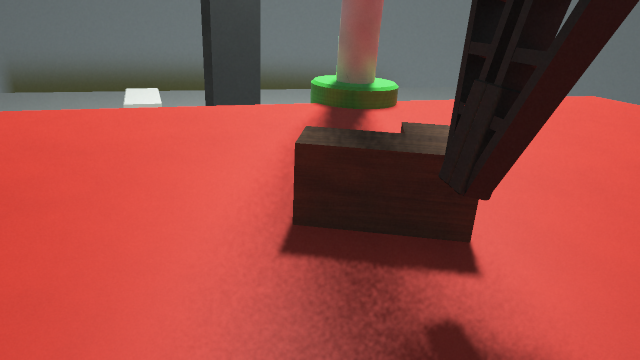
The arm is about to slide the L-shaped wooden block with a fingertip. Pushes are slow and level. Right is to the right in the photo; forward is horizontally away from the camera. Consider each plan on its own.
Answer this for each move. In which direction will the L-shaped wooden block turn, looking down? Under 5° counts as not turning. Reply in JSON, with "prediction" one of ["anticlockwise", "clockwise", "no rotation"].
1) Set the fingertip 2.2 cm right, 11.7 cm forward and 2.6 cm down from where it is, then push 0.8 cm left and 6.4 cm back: {"prediction": "clockwise"}
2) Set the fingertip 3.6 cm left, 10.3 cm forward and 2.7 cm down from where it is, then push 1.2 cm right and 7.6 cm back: {"prediction": "anticlockwise"}
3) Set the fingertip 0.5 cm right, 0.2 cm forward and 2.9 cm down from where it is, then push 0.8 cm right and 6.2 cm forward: {"prediction": "anticlockwise"}
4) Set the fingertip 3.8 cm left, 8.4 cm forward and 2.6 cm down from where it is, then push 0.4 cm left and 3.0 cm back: {"prediction": "anticlockwise"}
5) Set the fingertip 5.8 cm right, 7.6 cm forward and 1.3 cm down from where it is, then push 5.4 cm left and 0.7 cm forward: {"prediction": "anticlockwise"}
